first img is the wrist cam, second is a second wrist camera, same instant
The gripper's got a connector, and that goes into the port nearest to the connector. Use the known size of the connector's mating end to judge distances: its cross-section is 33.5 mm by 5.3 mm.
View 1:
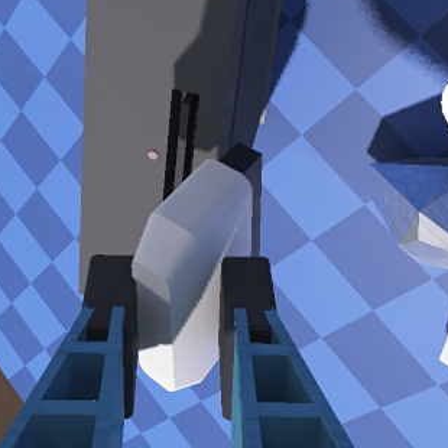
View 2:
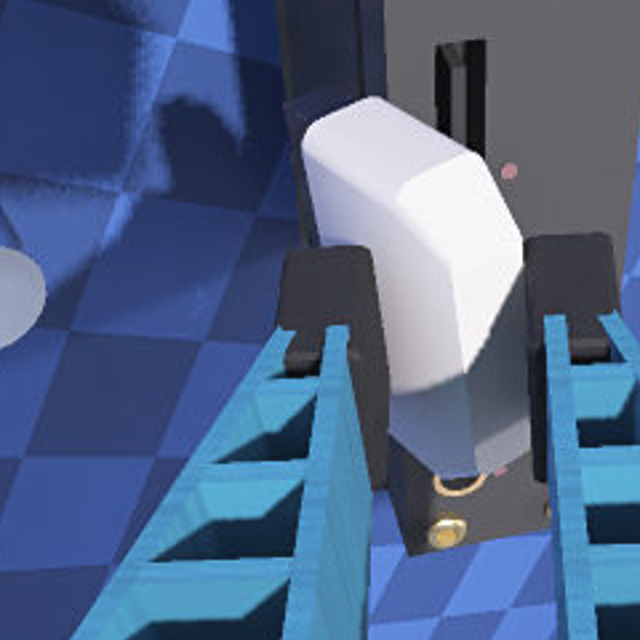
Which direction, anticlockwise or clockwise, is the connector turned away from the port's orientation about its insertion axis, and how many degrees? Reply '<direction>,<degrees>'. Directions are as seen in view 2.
anticlockwise,4
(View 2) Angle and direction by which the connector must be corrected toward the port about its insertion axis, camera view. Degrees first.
4° clockwise
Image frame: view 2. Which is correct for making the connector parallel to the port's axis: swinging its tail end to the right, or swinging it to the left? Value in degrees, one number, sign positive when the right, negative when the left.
-23
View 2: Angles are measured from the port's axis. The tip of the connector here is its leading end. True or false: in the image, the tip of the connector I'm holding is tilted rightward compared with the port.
False
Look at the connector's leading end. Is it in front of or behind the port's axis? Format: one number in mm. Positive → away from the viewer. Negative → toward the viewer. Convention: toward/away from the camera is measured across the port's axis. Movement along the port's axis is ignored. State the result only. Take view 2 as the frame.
-6
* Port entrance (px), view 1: (179, 160)
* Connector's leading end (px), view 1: (249, 215)
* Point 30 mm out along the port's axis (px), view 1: (129, 277)
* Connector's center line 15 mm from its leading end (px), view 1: (202, 271)
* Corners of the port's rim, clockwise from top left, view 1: (171, 88), (199, 94), (186, 227), (160, 220)
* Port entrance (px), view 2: (460, 177)
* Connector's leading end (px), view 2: (332, 235)
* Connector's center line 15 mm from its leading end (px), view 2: (414, 296)
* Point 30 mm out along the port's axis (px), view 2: (541, 346)
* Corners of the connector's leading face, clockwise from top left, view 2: (281, 103), (327, 83), (376, 347), (337, 367)
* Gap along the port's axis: 9 mm
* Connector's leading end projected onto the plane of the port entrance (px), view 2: (318, 190)
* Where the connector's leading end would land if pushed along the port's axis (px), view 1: (257, 184)
